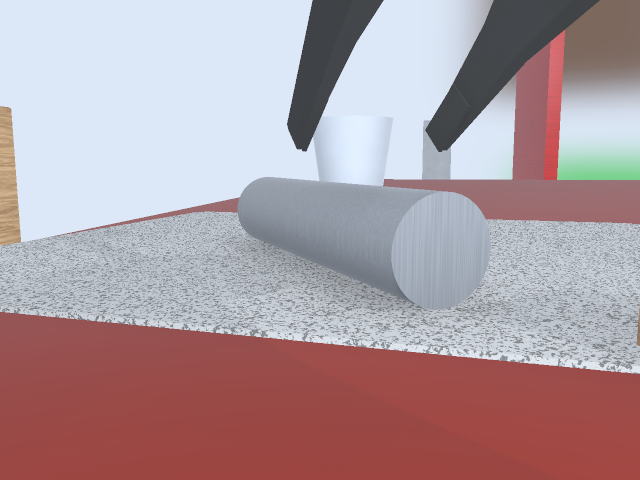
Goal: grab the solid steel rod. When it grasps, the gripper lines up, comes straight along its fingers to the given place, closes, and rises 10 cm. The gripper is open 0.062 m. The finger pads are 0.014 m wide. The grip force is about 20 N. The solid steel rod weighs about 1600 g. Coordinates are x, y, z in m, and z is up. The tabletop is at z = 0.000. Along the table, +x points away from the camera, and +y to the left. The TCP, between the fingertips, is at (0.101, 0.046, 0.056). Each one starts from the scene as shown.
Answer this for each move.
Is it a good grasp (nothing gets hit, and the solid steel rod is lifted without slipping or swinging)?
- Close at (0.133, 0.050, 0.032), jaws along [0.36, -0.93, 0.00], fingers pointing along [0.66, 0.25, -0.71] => No.
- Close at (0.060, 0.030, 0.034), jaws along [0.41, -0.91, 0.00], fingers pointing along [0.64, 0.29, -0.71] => No.
